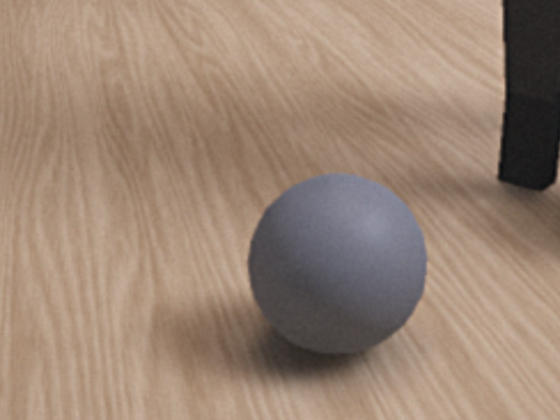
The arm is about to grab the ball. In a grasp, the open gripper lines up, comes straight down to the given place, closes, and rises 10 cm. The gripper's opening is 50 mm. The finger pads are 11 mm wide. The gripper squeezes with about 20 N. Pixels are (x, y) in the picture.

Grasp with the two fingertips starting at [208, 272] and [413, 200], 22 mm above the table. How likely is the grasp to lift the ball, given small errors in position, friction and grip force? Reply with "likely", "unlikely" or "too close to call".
too close to call
